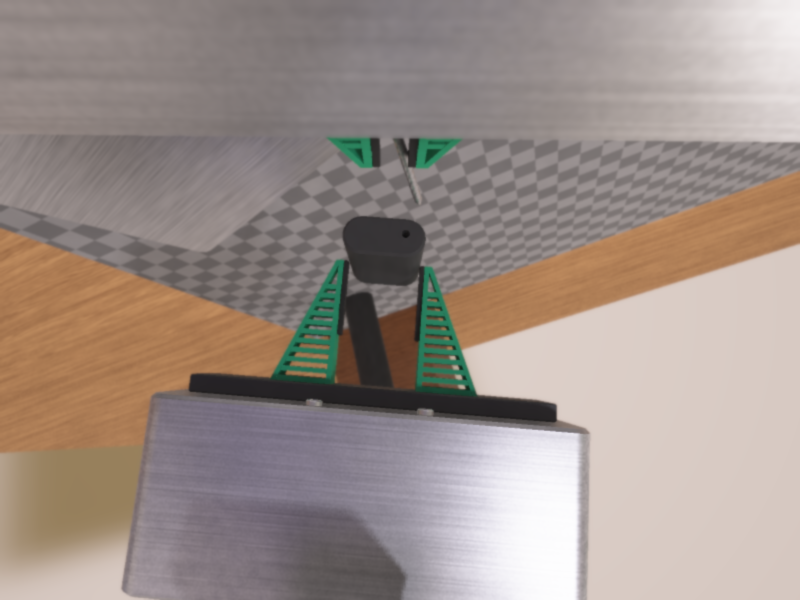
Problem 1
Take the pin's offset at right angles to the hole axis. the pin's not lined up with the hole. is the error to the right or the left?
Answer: to the right

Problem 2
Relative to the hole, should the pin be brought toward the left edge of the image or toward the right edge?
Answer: It should be brought toward the left edge.

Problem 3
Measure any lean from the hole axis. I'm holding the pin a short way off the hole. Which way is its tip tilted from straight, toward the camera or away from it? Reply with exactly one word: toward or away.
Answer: toward

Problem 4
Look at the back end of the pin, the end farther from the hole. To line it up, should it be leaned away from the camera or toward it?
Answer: Toward it

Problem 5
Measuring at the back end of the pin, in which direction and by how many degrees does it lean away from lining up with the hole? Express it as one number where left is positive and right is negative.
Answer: +13°

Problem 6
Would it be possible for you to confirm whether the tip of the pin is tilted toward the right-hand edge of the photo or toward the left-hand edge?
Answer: It is tilted toward the right-hand edge.

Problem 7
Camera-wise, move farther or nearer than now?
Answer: Nearer

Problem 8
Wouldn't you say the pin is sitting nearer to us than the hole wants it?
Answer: No

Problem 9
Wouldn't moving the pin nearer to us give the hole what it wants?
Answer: Yes
